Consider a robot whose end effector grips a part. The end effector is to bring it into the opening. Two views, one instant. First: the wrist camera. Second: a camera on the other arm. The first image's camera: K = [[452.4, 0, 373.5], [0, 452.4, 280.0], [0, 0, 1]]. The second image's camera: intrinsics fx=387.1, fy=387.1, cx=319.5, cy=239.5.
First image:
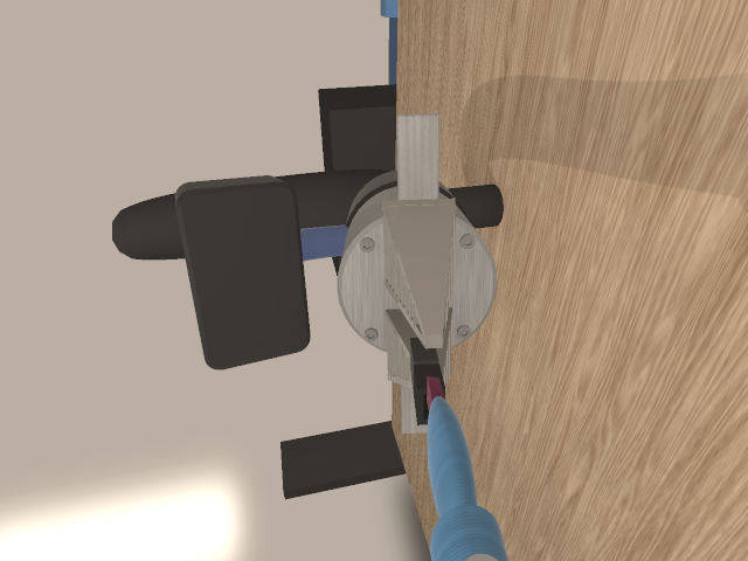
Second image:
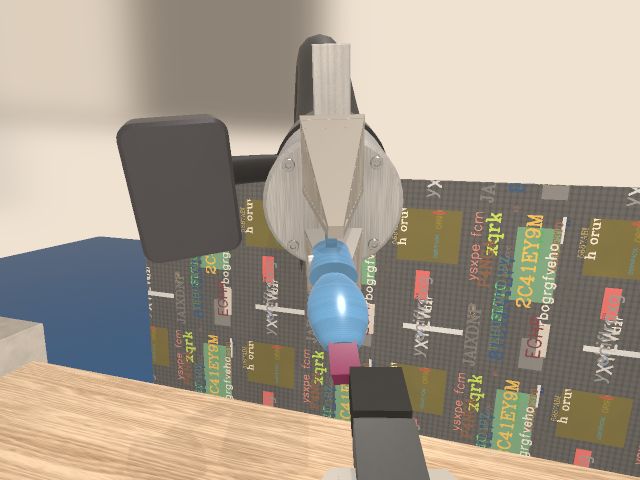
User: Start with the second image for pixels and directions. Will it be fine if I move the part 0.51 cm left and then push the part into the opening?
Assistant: Not yet. That move goes the wrong way. Tilt the part's rear end 3° right, pivoting on its leading end. Move the part 0.51 cm right. Then push it straight in.
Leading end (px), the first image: (432, 387)
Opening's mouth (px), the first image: (431, 407)
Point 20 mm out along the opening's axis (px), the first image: (444, 479)
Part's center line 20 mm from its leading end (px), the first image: (446, 452)
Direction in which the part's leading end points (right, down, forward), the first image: [0.01, -0.32, 0.95]
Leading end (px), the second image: (346, 379)
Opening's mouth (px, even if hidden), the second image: (374, 379)
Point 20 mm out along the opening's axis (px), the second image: (364, 315)
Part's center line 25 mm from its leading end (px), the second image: (336, 303)
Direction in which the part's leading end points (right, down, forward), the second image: [0.03, 0.40, -0.91]
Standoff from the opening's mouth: 0.03 cm
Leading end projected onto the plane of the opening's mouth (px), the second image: (346, 380)
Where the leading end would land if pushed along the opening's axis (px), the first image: (432, 386)
